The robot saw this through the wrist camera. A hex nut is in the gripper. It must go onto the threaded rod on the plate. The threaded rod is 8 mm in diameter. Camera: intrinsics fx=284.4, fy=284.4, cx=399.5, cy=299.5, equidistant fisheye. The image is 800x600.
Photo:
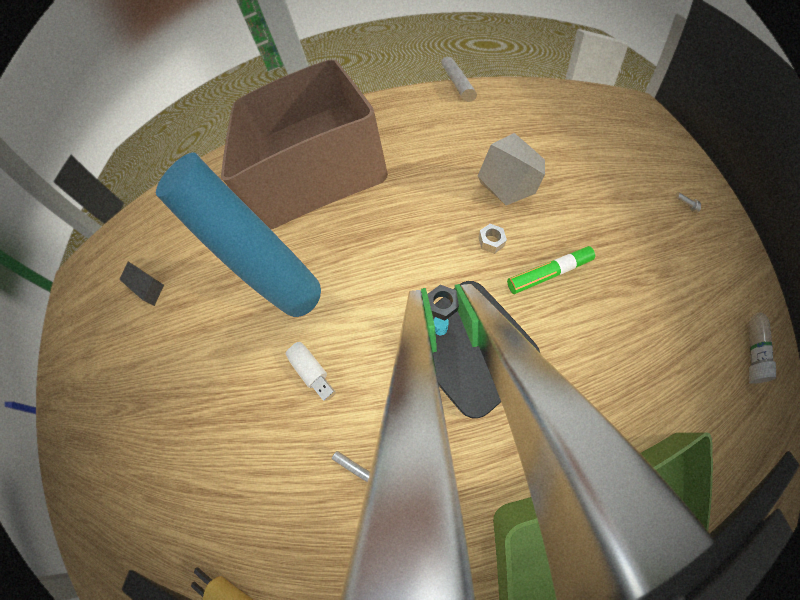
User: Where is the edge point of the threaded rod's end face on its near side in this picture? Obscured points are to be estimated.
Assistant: (440, 329)
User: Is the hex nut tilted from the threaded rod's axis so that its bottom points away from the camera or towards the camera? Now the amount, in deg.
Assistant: Towards, 2 deg
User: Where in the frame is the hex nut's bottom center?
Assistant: (442, 305)
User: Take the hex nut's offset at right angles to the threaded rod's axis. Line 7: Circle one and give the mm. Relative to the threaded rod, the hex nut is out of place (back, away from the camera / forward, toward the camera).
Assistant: Back, away from the camera, 2.6 mm
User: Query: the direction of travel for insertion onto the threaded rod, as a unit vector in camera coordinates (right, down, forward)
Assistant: [0.11, 0.35, 0.93]
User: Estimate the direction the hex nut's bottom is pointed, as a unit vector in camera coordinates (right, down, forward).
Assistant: [0.08, 0.38, 0.92]
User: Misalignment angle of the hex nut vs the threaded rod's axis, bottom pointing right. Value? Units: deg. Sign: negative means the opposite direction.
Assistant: -2
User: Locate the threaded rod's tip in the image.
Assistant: (440, 321)
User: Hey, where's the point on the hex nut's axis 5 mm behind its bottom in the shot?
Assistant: (442, 301)
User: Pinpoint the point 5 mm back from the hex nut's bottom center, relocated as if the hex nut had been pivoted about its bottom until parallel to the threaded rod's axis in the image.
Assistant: (442, 301)
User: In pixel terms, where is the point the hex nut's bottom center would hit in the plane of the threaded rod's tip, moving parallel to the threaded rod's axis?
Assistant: (441, 316)
